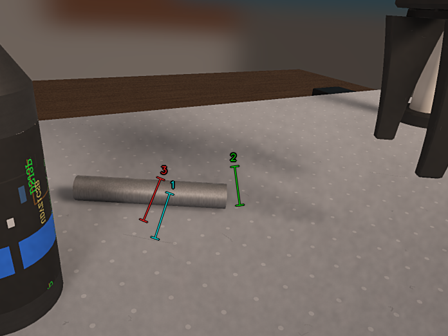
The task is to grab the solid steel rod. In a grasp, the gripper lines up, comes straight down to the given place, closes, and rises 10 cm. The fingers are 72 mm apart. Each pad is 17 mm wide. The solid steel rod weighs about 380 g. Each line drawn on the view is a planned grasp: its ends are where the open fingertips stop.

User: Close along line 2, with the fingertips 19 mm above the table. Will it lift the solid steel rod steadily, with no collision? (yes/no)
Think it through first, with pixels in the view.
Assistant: Open fingertips: (239, 205) and (234, 166)
Way in: clear.
Between the pads: nothing. They close 1 mm to the side of it.
Answer: no
